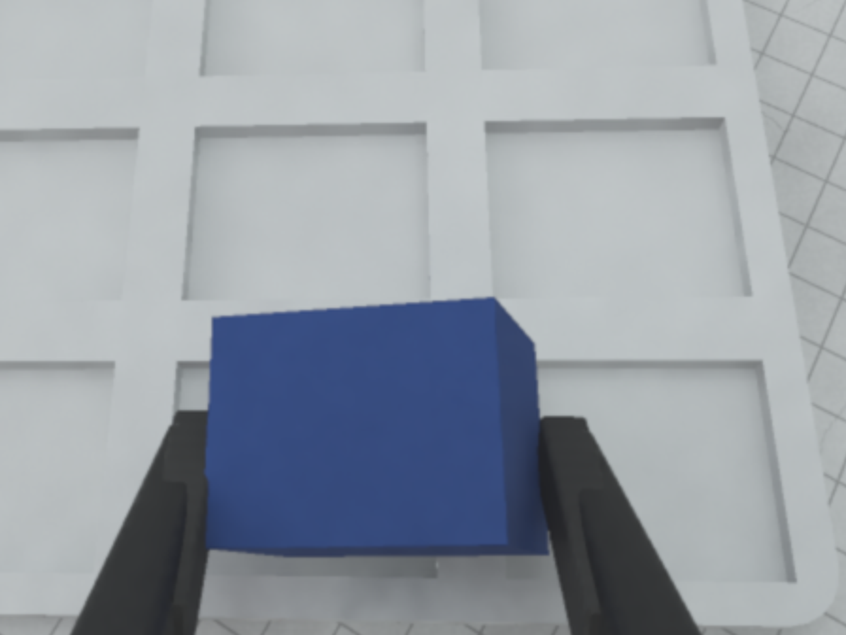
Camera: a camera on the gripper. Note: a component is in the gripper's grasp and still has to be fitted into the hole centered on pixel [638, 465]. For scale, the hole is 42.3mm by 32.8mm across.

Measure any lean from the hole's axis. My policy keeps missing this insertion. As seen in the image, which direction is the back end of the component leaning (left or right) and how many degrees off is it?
Left, 14 degrees
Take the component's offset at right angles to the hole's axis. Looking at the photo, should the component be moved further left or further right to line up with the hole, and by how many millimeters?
Further right, 34.8 mm
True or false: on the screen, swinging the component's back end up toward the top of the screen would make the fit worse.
False
